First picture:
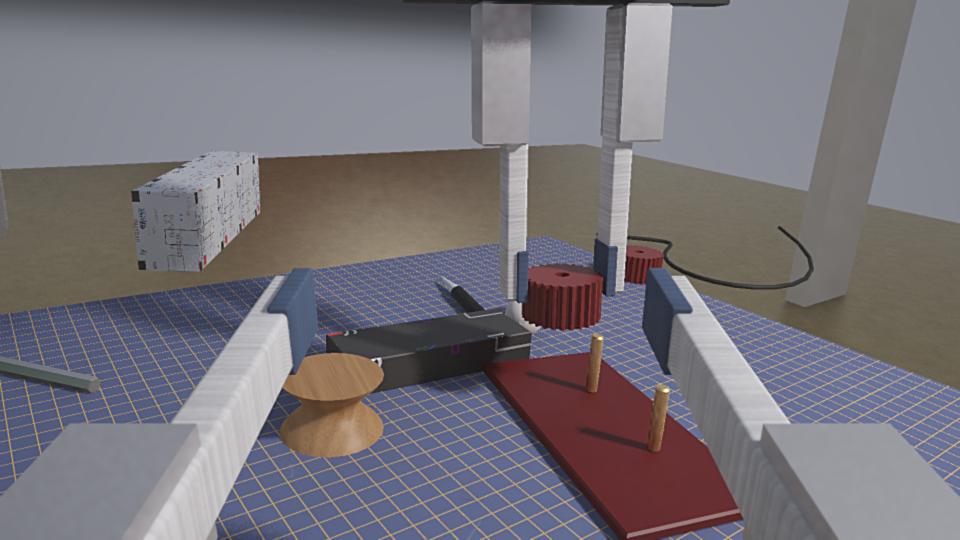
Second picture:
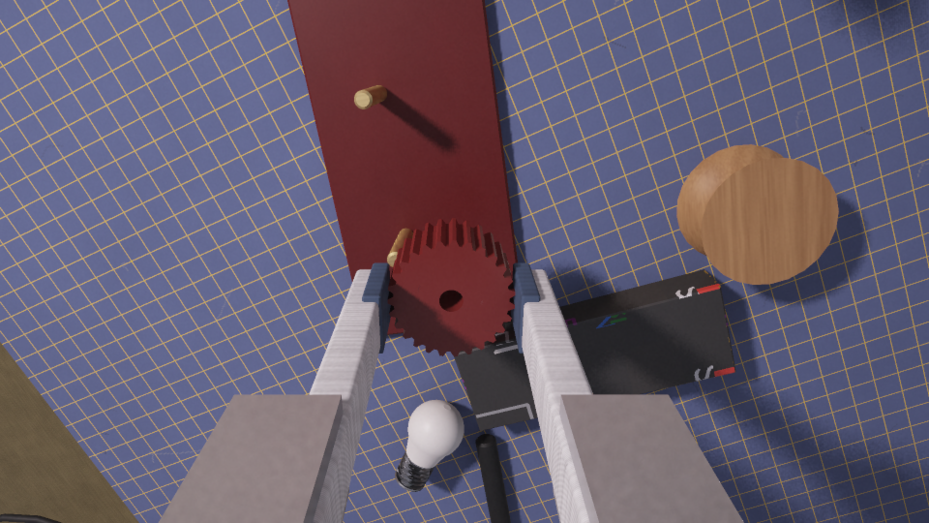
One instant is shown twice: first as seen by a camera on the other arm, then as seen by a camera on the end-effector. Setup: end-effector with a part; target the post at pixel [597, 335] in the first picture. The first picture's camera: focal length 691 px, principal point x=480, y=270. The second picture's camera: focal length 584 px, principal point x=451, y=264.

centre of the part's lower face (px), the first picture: x=560, y=316
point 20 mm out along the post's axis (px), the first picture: x=602, y=294
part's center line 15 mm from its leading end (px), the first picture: x=561, y=284
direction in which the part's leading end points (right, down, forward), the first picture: [0.00, 0.96, 0.29]
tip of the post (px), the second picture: x=395, y=260
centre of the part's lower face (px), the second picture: x=451, y=273
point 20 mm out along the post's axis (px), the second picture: x=384, y=283
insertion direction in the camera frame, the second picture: [0.06, -0.34, 0.94]
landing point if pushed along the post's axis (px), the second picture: x=453, y=262
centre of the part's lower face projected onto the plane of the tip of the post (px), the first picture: x=558, y=336

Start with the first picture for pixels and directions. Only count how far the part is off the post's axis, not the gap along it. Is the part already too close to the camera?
Yes

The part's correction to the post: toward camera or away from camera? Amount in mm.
Away from camera, 7 mm.
